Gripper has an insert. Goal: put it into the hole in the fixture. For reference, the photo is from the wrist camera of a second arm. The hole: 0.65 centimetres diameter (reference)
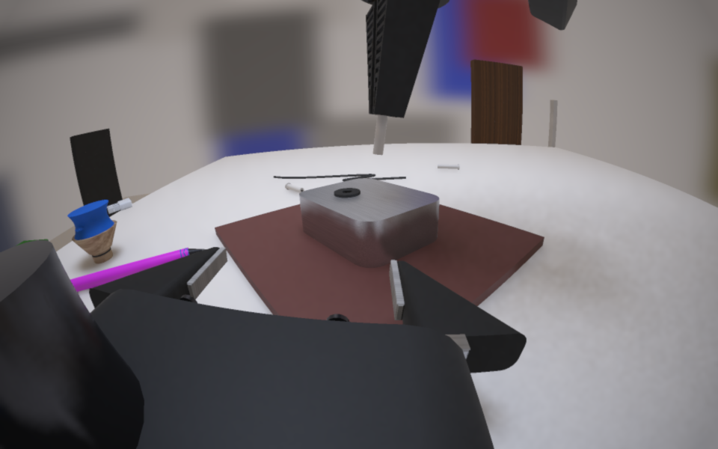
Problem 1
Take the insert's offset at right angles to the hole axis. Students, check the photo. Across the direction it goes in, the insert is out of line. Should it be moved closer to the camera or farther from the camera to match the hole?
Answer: Farther
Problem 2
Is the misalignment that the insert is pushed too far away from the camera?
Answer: No
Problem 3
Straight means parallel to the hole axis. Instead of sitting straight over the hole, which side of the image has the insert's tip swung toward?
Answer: Left
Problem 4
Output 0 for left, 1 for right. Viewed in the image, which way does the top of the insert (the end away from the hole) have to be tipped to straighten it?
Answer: 0
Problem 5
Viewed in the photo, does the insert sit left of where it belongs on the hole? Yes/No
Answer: No
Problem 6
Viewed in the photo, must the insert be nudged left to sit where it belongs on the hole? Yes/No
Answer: Yes
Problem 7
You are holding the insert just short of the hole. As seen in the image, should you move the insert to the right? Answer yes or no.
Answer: No
